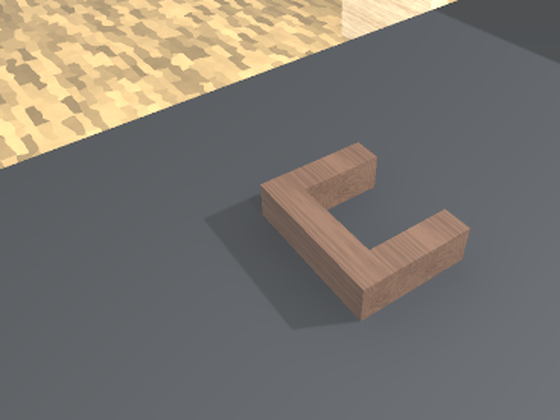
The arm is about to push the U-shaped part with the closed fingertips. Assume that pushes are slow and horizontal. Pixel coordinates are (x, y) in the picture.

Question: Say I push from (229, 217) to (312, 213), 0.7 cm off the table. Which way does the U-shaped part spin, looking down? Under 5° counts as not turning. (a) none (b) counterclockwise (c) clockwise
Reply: c
